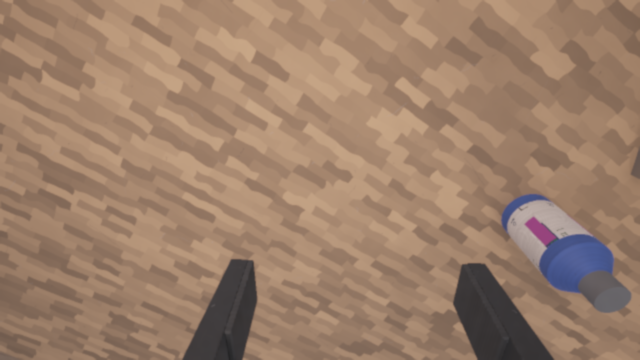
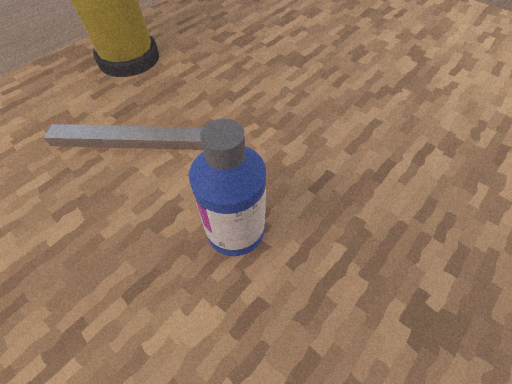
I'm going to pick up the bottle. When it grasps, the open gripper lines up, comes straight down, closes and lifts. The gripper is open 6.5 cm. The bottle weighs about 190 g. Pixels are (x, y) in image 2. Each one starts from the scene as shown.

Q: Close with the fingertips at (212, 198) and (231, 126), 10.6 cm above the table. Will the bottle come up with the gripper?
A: Yes.

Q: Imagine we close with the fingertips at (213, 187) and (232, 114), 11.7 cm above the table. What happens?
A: It's held firmly, and lifts cleanly.

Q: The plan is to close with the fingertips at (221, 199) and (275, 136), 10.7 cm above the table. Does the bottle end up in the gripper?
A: No.

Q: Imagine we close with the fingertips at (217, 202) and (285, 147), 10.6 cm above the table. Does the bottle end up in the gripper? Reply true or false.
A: false

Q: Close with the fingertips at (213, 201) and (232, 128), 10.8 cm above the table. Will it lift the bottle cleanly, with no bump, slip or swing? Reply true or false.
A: true

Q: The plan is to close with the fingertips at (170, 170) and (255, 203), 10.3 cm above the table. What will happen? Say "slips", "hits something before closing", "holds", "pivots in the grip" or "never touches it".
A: slips

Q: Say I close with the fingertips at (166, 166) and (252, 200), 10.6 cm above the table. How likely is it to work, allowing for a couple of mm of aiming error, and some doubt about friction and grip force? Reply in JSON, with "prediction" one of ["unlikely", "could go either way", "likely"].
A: {"prediction": "unlikely"}

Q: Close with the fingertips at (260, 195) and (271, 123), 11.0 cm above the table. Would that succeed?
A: No

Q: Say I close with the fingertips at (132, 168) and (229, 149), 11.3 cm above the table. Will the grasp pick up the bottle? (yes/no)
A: no

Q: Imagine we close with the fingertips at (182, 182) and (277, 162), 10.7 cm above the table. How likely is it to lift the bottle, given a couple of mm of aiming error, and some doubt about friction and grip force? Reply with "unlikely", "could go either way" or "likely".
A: could go either way
